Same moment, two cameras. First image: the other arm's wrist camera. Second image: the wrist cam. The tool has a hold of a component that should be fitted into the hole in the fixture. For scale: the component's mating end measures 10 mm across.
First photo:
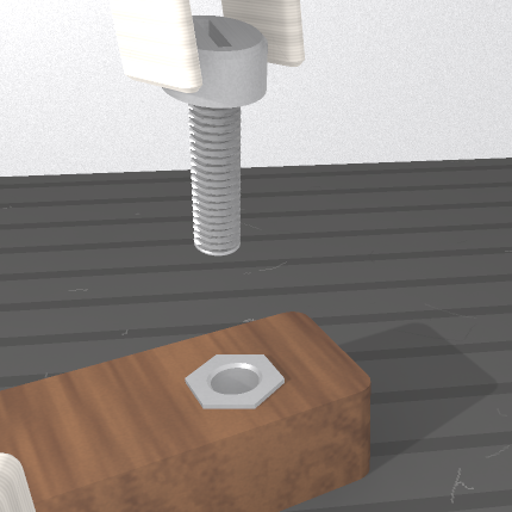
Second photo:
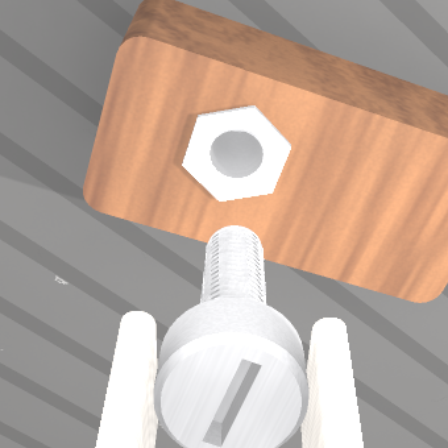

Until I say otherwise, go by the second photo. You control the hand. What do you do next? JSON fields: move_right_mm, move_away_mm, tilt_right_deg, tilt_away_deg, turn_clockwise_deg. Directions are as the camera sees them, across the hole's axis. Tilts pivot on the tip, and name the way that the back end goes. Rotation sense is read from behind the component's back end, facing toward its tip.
{"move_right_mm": -0.8, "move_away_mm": 0.4, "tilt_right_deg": -1, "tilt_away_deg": 10, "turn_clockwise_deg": 0}
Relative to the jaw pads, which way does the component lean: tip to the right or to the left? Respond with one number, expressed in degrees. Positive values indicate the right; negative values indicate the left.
0
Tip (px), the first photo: (217,243)
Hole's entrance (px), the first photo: (234,378)
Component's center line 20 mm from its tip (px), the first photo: (215,157)
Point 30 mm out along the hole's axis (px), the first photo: (221,266)
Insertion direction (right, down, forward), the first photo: [-0.02, 0.81, 0.58]
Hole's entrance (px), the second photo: (236,156)
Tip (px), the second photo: (234,250)
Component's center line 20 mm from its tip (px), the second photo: (233,307)
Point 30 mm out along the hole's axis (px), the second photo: (231,233)
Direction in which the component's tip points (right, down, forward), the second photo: [-0.03, -0.41, 0.91]
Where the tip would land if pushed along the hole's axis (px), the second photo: (240,154)
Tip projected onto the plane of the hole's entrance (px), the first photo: (233,380)
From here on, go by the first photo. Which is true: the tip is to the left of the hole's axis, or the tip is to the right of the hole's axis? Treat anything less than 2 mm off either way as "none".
none
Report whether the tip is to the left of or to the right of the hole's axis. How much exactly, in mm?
0.4 mm left
